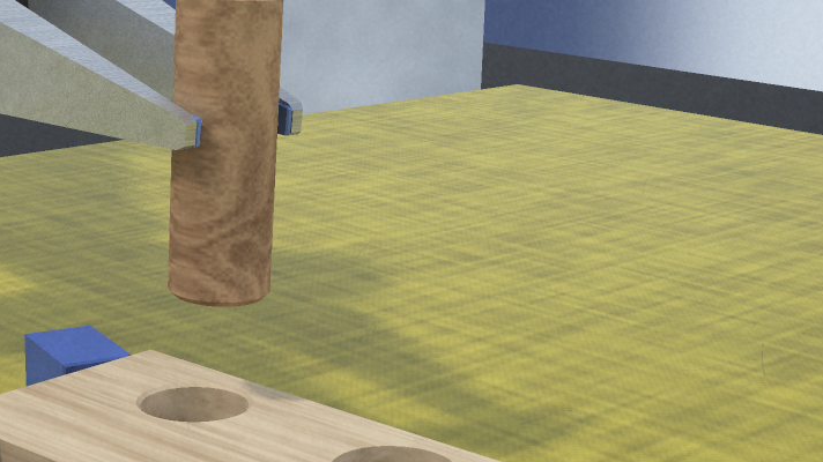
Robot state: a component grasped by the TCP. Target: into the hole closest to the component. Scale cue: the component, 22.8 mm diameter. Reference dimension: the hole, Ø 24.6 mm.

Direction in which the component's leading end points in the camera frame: [-0.05, 0.96, 0.29]
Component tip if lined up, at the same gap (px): (194, 299)
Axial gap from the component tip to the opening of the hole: 24 mm
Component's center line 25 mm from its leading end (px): (222, 184)
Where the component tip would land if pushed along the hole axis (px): (218, 395)

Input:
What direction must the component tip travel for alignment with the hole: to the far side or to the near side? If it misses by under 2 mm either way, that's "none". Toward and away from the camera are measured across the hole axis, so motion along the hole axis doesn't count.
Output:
Near side

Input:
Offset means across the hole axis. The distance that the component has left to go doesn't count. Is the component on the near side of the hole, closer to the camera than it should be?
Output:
No
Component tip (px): (218, 293)
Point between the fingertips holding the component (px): (245, 127)
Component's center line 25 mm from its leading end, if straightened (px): (218, 184)

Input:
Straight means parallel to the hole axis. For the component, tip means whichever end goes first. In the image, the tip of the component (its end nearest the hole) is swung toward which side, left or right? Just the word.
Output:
left

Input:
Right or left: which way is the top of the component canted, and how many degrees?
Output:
Right, 2 degrees

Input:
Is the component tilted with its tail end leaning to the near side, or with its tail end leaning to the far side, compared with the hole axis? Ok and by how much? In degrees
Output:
0°
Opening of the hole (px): (194, 401)
